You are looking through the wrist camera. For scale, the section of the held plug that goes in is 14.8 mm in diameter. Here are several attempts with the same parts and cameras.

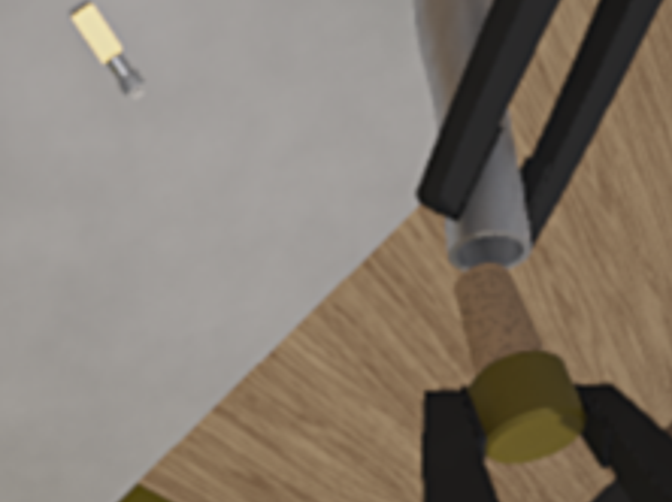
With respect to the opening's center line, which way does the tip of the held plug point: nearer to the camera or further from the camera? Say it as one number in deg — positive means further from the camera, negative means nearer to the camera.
10.3
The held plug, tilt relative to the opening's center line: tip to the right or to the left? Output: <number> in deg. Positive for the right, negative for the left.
-10.9
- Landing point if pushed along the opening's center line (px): (479, 253)
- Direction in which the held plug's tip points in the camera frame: [-0.17, -0.72, 0.67]

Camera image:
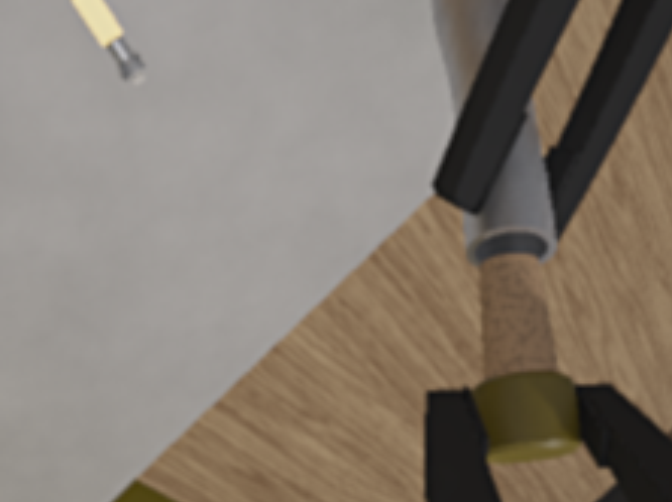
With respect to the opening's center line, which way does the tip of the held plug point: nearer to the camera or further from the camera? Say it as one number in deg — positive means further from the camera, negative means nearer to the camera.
-6.0
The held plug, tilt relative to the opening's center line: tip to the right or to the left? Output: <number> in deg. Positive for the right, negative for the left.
-0.5
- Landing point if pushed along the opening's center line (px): (508, 259)
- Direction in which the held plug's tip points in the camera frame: [-0.04, -0.91, 0.41]

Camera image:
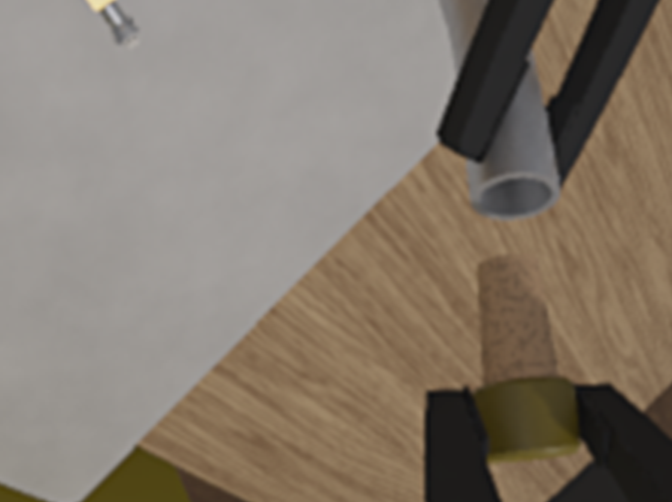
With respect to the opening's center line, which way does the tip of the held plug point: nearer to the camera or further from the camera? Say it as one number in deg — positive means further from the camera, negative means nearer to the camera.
-8.1
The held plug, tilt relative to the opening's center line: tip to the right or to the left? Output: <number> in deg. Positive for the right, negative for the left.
-0.1
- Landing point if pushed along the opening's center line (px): (500, 210)
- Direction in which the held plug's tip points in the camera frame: [-0.06, -0.94, 0.34]

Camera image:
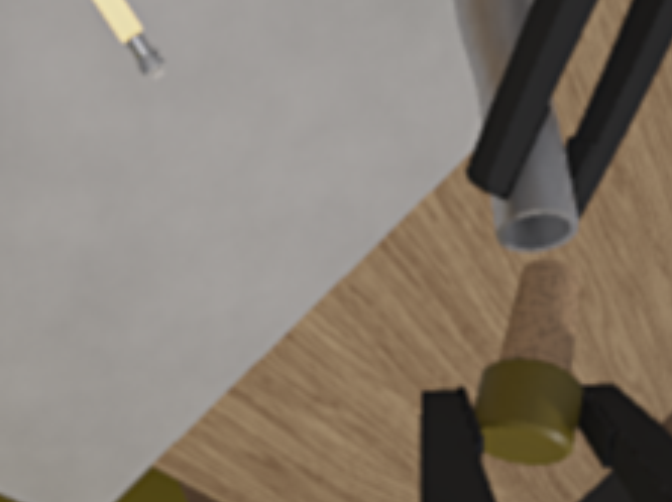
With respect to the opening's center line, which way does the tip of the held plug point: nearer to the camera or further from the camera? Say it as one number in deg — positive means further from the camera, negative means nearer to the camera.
8.9
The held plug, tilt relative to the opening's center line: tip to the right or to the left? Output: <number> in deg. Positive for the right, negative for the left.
14.8
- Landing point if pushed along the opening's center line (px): (543, 227)
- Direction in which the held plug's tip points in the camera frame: [0.27, -0.80, 0.54]

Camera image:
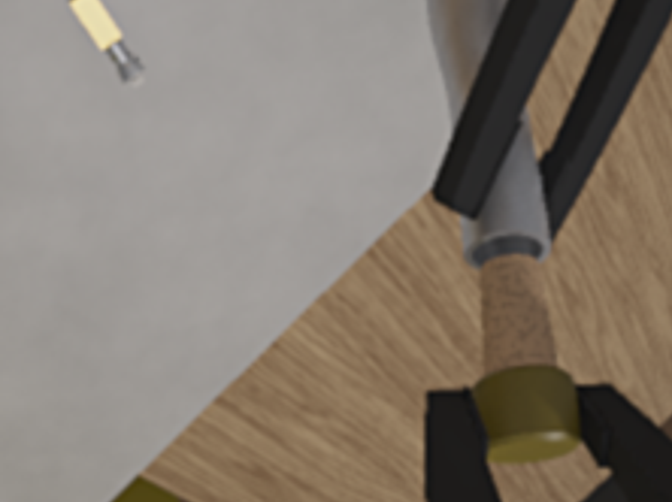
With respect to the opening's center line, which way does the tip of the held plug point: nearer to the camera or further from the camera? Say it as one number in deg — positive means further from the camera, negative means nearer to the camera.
0.0
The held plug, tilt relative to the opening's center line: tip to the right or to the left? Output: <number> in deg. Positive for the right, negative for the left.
0.0
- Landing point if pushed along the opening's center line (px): (507, 253)
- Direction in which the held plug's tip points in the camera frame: [-0.02, -0.87, 0.49]
